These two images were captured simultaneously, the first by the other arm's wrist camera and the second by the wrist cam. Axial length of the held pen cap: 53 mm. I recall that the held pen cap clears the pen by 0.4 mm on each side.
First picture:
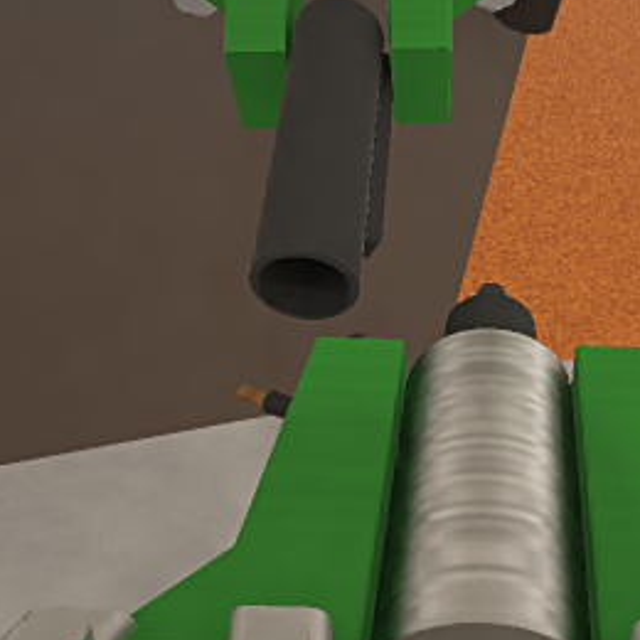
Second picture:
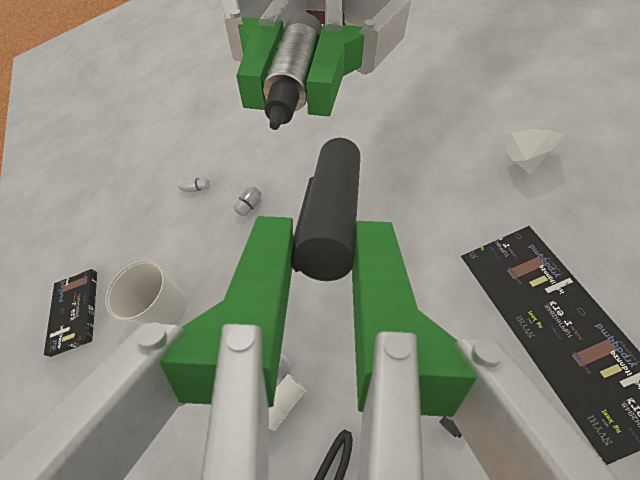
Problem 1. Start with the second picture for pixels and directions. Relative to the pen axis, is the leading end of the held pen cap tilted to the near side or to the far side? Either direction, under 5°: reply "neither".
Far side
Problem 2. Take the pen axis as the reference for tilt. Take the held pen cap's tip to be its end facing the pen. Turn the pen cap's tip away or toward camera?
toward
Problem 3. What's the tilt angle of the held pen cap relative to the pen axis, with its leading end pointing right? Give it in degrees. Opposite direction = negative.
2
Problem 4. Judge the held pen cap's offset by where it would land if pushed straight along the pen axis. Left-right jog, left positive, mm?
25.2 mm
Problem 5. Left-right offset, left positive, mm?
-25.2 mm
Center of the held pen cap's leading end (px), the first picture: (304, 288)
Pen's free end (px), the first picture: (491, 294)
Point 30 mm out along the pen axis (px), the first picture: (495, 181)
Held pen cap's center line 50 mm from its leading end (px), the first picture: (338, 48)
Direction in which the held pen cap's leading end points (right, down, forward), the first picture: [0.00, 0.85, -0.53]
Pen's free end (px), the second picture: (274, 126)
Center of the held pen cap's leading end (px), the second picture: (339, 156)
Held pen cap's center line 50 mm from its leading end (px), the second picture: (324, 251)
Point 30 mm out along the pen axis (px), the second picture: (253, 189)
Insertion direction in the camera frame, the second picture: [0.15, -0.83, 0.53]
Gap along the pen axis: 6.9 mm
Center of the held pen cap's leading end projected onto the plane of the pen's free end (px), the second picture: (342, 143)
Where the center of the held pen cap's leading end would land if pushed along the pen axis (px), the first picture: (294, 318)
